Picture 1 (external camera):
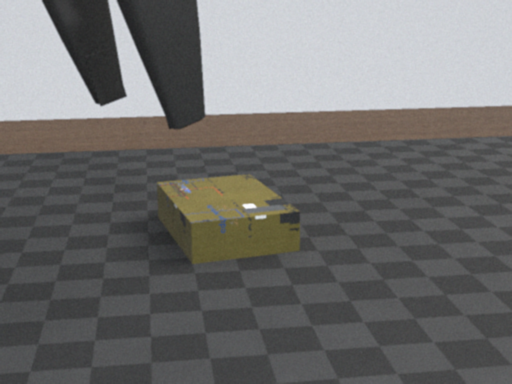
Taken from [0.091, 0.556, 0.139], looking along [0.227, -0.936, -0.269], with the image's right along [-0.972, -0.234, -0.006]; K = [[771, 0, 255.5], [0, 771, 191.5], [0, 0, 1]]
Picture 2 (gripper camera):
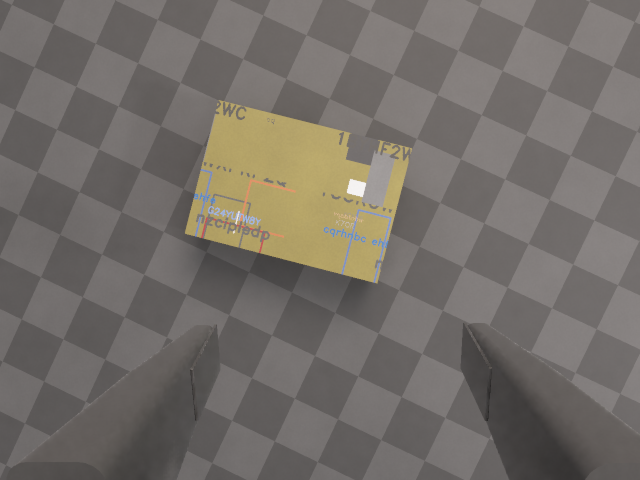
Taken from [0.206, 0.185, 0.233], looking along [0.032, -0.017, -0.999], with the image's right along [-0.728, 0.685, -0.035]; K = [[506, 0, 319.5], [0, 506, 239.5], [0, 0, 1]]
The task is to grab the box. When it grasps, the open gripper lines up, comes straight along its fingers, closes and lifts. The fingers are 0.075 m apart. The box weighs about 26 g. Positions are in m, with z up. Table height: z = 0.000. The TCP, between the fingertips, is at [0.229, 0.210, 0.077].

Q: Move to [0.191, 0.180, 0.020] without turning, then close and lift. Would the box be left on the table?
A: Yes

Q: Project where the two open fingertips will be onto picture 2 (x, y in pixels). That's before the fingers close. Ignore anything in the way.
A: [266, 205] and [445, 202]

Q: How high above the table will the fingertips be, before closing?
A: 0.020 m

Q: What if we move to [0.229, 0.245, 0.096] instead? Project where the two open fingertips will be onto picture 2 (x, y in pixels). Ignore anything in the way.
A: [288, 455] and [568, 456]

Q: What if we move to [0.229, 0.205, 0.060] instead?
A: [218, 324] and [438, 323]
